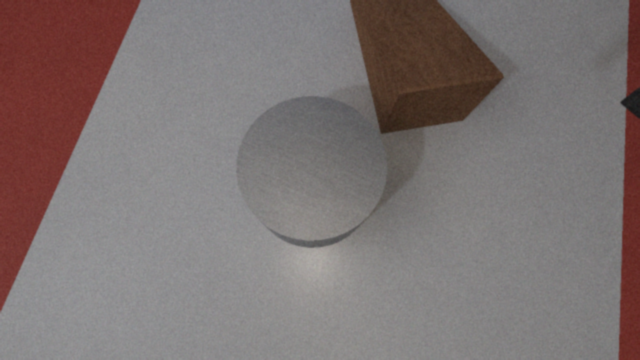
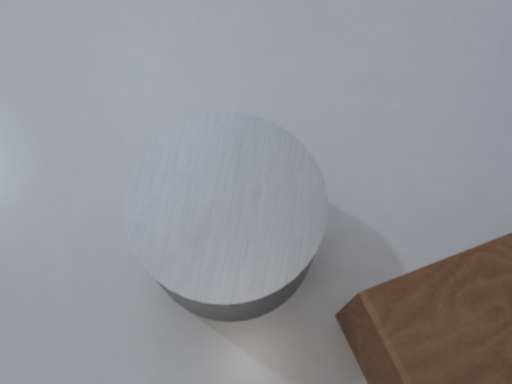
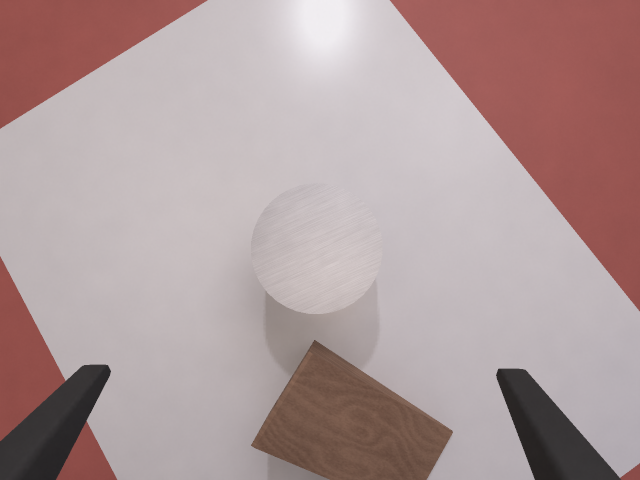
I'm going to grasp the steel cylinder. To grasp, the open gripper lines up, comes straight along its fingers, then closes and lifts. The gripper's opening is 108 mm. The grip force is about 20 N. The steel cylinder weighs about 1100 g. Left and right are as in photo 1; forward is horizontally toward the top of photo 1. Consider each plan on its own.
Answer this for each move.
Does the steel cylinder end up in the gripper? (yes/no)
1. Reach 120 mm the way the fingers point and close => no
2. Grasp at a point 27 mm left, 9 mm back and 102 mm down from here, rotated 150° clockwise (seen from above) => yes
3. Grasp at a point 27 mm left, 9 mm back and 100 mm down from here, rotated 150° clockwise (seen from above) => yes
